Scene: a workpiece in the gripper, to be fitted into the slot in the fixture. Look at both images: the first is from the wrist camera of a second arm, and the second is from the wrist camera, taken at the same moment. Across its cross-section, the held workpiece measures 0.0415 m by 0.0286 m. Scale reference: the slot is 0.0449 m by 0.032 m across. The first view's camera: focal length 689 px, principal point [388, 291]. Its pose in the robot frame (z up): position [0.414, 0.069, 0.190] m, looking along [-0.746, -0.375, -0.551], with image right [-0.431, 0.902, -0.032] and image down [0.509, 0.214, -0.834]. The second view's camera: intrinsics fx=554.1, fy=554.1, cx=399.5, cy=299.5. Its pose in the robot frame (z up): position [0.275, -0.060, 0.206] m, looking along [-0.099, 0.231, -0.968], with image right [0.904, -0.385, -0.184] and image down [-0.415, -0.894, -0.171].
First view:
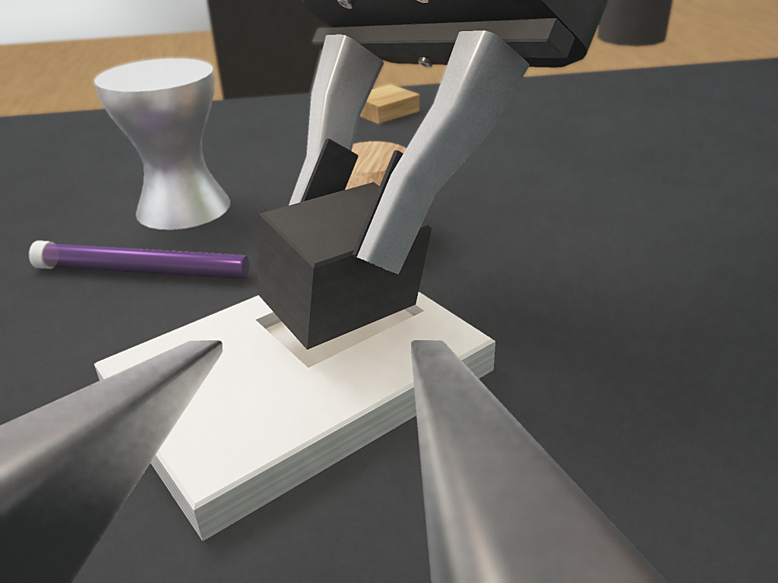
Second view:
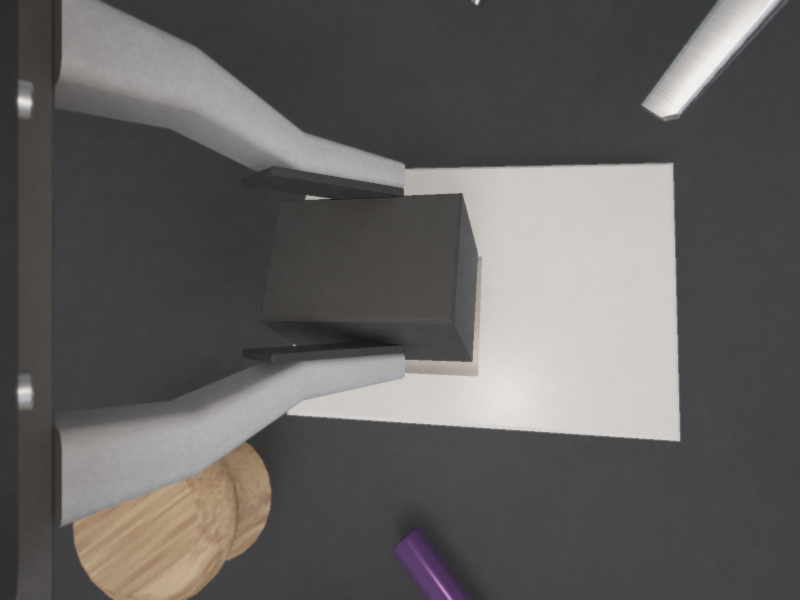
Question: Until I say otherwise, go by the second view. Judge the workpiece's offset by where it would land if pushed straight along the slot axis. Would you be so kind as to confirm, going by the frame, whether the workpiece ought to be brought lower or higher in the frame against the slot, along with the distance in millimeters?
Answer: Lower, 1 mm

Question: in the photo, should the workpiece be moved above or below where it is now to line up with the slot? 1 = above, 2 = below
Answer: 2

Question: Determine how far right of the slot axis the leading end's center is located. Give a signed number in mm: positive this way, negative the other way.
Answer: 1

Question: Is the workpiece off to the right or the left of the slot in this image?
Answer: The right

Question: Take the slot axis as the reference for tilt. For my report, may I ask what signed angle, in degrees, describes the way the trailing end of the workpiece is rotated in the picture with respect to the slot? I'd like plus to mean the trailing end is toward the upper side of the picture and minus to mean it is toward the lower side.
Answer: +11°

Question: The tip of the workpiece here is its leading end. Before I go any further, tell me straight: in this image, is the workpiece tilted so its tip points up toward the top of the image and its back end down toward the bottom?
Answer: No

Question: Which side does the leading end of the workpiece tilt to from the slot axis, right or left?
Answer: Right

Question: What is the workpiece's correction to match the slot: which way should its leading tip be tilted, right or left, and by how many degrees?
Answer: Left, 3 degrees
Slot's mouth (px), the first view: [340, 315]
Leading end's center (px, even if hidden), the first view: [337, 301]
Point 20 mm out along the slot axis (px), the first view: [335, 262]
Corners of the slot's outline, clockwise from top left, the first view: [255, 319], [366, 271], [424, 310], [308, 368]
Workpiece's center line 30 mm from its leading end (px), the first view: [346, 223]
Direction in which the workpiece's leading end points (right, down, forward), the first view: [-0.13, 0.77, 0.63]
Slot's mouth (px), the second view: [396, 313]
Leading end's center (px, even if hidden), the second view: [395, 306]
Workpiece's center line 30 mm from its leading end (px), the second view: [361, 258]
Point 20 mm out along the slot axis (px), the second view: [380, 300]
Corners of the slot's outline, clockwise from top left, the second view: [322, 254], [482, 256], [478, 376], [312, 368]
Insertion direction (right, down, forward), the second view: [0.18, 0.17, 0.97]
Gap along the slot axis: 6 mm
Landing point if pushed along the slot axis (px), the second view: [400, 310]
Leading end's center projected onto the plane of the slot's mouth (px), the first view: [339, 317]

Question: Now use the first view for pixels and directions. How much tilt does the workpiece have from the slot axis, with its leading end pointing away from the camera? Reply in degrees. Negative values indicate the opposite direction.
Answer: 7

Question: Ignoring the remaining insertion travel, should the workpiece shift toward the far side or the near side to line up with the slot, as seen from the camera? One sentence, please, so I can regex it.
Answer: It should shift toward the far side.

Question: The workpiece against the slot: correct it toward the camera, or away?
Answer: away

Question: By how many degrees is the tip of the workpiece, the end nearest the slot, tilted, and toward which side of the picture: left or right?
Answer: 9° to the left

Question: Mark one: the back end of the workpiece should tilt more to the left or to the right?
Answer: left
